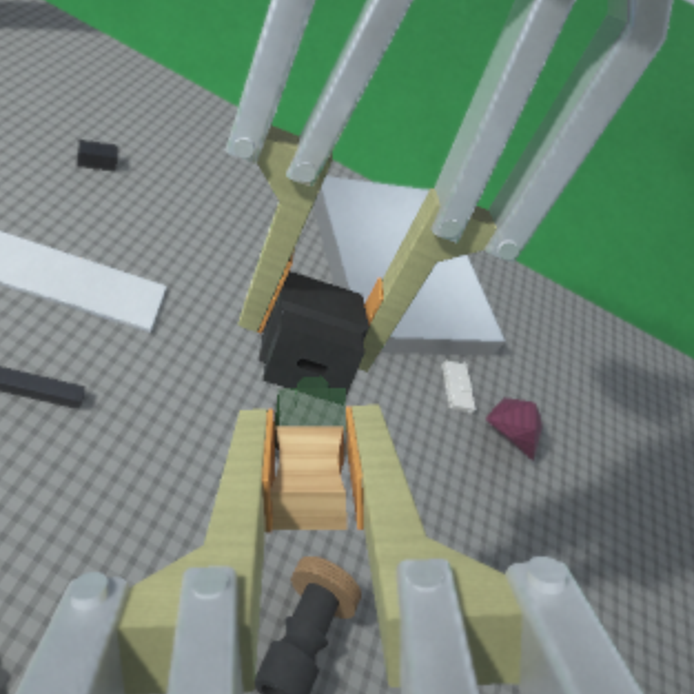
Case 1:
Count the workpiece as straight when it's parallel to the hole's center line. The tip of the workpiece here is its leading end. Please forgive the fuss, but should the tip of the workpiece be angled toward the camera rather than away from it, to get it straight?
No
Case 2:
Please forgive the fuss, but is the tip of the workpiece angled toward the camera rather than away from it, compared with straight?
Yes
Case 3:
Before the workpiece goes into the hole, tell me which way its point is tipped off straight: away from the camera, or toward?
Toward
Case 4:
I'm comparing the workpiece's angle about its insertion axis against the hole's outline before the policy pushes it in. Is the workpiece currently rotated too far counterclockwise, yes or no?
Yes.
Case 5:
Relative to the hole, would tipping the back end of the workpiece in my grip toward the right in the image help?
Yes
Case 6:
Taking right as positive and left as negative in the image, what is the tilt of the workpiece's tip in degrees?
2°
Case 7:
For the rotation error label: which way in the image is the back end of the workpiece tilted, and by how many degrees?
Left, 2°
